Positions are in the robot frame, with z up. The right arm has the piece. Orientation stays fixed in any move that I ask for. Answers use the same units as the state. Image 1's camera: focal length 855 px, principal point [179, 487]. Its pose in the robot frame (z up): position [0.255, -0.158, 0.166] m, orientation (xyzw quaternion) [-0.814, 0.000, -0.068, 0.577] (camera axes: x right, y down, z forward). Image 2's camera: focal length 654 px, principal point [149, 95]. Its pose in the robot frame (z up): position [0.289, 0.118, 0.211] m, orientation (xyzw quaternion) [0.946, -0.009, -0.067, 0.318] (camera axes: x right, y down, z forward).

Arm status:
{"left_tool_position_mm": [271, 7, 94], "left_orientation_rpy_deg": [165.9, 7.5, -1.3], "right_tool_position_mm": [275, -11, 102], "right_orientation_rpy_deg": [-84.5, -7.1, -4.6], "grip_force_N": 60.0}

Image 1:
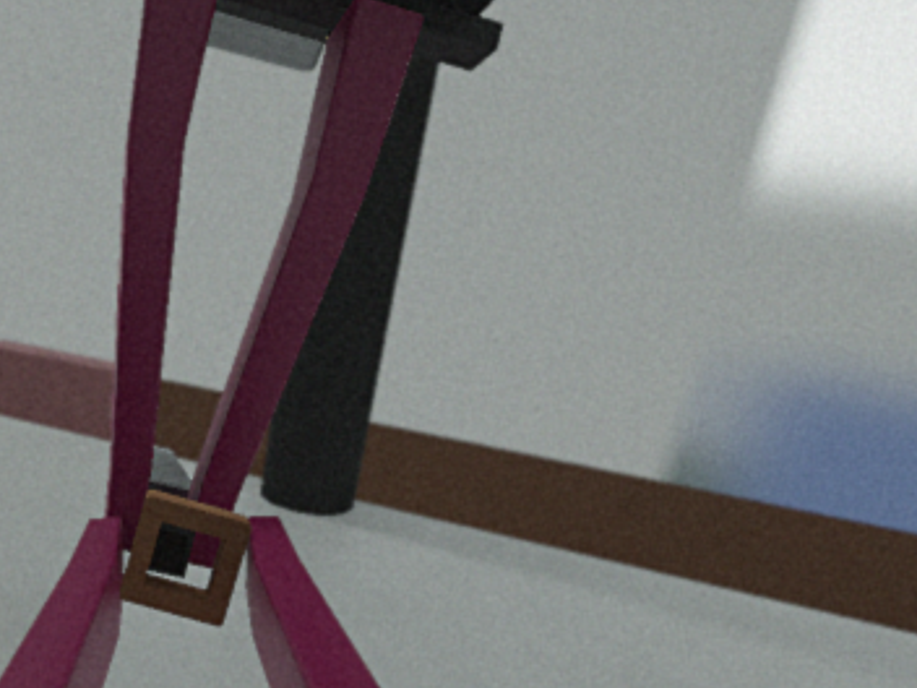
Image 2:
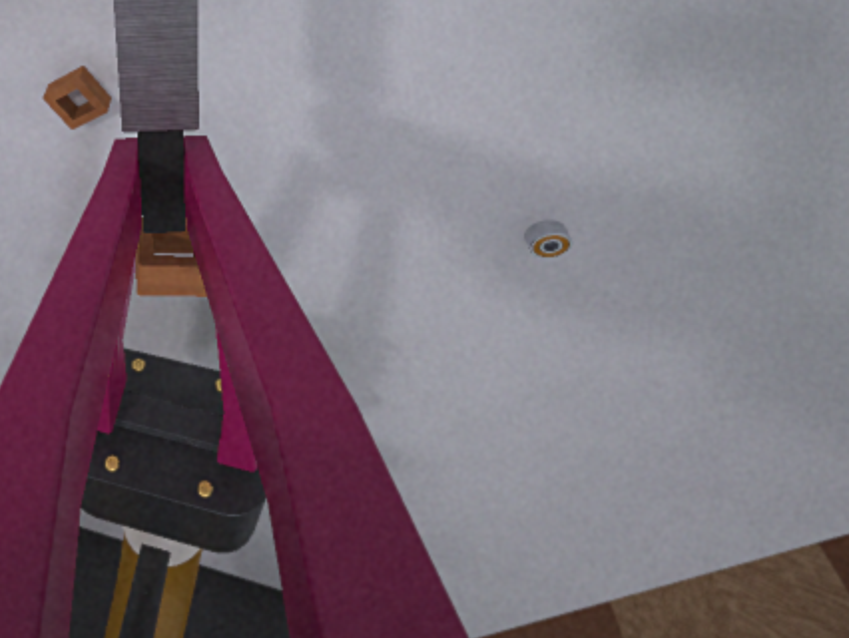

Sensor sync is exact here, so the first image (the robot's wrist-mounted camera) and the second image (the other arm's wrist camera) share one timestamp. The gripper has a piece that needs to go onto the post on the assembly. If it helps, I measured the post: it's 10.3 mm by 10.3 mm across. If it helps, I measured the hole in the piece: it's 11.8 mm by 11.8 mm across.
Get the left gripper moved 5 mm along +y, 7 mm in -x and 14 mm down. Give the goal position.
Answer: [264, 12, 80]
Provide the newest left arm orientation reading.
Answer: [165.9, 7.5, -1.3]
